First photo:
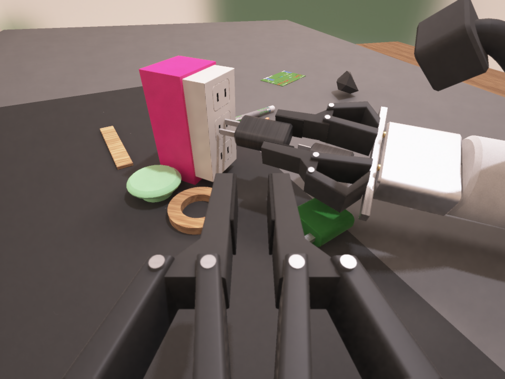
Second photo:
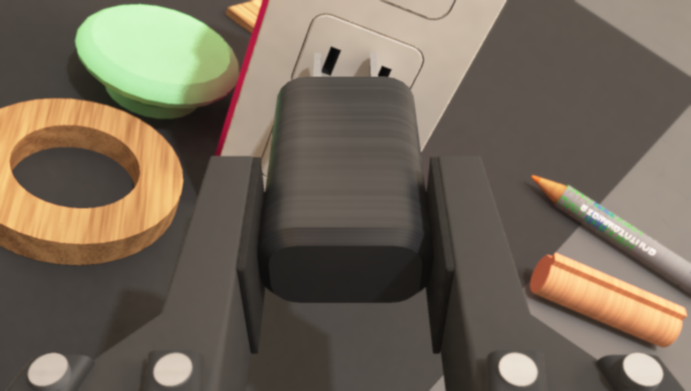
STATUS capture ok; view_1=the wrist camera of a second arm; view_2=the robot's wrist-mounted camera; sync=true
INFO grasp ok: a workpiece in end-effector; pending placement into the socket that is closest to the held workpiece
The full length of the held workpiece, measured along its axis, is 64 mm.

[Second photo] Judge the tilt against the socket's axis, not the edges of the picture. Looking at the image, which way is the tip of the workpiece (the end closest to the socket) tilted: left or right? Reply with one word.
left

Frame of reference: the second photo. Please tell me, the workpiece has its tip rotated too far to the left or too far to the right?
Too far to the left.

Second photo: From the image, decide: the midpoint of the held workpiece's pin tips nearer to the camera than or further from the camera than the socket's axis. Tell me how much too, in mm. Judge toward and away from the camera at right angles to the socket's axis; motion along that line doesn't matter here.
2 mm nearer

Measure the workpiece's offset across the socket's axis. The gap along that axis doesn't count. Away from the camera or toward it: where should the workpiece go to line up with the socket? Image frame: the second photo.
Away from it

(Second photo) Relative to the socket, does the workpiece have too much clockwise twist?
No.

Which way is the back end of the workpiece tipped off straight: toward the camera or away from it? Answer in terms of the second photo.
The back end is tipped away from the camera.

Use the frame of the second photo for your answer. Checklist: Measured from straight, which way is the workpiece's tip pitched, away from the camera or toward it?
The tip is pitched 3° toward the camera.

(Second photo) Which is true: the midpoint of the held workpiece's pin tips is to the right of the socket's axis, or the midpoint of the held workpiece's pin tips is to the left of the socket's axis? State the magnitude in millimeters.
3 mm left

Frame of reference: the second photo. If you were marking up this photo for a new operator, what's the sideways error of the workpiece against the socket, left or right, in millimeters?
Left, 3 mm
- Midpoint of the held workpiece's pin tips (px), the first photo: [222, 126]
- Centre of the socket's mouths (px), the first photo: [223, 126]
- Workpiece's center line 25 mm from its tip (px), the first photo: [247, 131]
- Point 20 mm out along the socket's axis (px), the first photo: [242, 130]
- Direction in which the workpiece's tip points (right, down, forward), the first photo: [-0.94, -0.25, 0.25]
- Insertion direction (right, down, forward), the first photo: [-0.90, -0.29, 0.34]
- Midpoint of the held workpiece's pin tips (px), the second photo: [345, 63]
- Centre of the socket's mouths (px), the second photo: [356, 70]
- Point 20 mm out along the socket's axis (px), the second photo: [348, 117]
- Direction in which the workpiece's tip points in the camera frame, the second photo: [0.00, -0.69, 0.73]
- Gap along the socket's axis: 1 mm
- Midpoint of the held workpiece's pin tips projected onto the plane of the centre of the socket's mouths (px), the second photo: [345, 62]
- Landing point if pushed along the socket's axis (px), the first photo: [221, 126]
